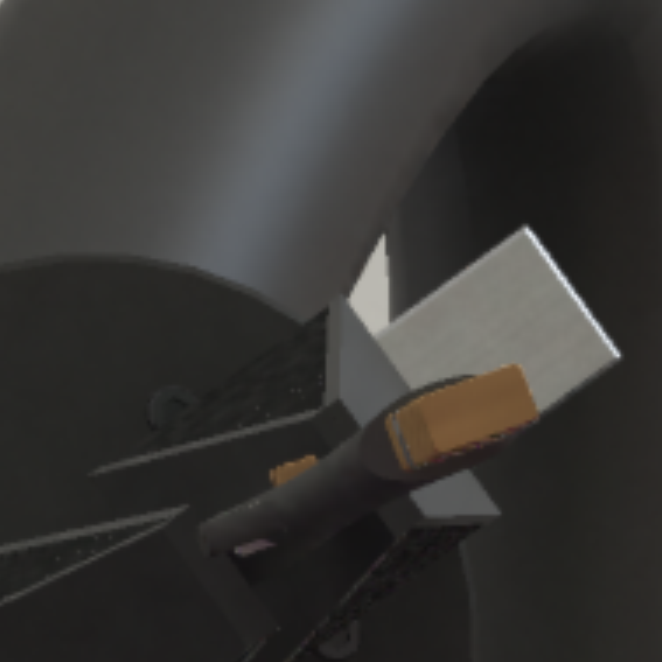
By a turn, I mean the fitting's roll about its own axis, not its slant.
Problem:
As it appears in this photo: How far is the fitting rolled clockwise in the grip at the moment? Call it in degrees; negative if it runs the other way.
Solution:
+16
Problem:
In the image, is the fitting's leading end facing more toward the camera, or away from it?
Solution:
Toward
